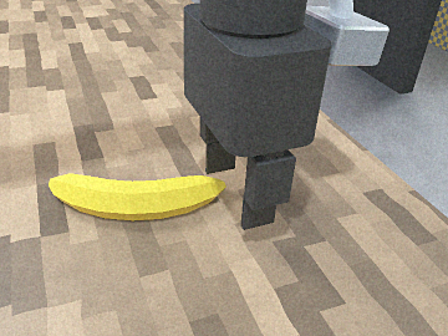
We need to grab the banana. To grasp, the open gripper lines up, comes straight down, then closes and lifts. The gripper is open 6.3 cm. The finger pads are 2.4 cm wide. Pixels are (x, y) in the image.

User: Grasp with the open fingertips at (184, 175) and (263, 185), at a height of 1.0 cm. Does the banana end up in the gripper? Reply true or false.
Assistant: false
